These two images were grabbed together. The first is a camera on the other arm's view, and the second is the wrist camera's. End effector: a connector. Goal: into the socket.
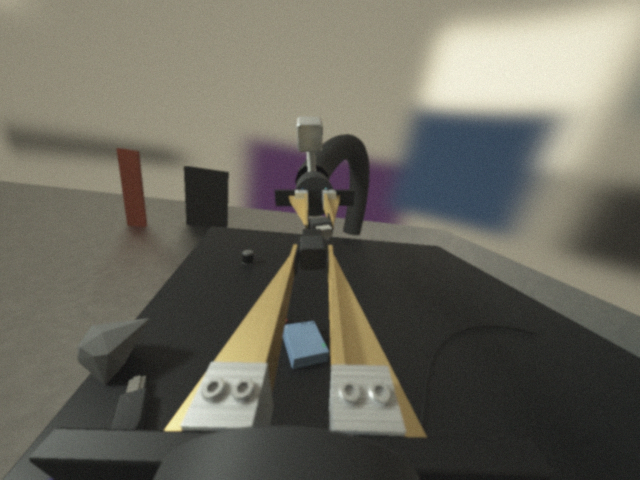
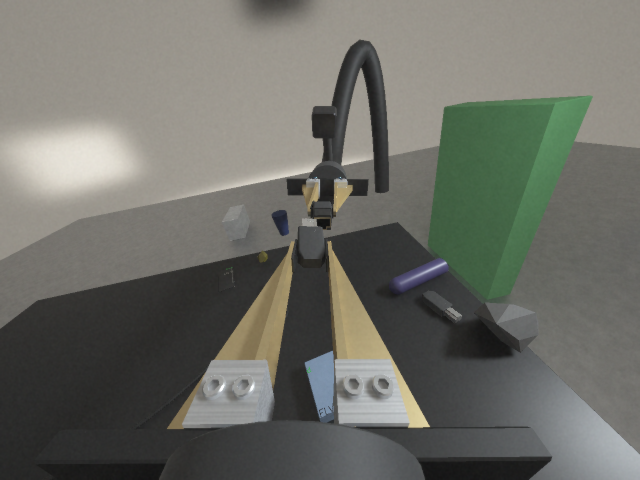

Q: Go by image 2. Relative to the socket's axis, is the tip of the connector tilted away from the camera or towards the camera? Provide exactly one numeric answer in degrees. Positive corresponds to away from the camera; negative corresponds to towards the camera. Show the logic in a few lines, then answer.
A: If it were straight, the connector would be seen about 21° from end-on
It's seen about 33° from end-on
Its rear end leans 33 - 21 = 12° away from the camera, so its tip points towards the camera
=> -12
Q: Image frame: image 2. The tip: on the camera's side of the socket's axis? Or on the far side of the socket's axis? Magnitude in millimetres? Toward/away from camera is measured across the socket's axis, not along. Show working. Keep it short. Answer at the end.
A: Image 2: tip at (308, 222), socket at (322, 222)
Image 1: tip at (325, 233), socket at (311, 236)
Let g be the gap along the axis, d the offset away from image 2's camera, and s the offset to the right in image 2
s ≈ -11.3 mm
In image 2 it looks -1.0 mm out along the axis: 0.36 g + 0.93 d + 0.08 s = -1.0
In image 1 it looks 2.0 mm out along the axis: 0.43 g - 0.9 d = 2.0
Solving: g = 2.5 mm, d = -1.1 mm
=> camera's side, 1.1 mm
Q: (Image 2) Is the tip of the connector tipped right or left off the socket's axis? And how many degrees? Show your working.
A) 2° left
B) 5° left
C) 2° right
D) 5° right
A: Tip at (308, 222)
30 mm back along its center line: (310, 244)
If it were straight, that would be at (307, 237)
The difference has a component of 3.8 px right
At about 1.42 px/mm, that's 3.8 / 1.42 = 2.7 mm
Its rear end leans asin(2.7 / 30) = 5° that way, so its tip points left
=> B
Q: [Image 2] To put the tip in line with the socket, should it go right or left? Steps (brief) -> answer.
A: Tip at (308, 222), socket at (322, 222)
Gap along the axis ≈ 2.5 mm
Pushed straight in, it lands at (309, 220)
Its miss has a component of 13.6 px left
Scale that way ≈ 1.2 px/mm
Offset = 13.6 / 1.2 = 11.3 mm
=> right
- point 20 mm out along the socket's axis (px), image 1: (311, 226)
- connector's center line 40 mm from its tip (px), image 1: (318, 224)
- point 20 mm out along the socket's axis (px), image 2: (322, 232)
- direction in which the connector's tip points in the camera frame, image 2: [-0.08, -0.61, 0.79]
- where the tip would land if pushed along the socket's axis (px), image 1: (325, 234)
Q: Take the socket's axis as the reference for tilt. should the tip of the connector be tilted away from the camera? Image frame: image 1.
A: yes
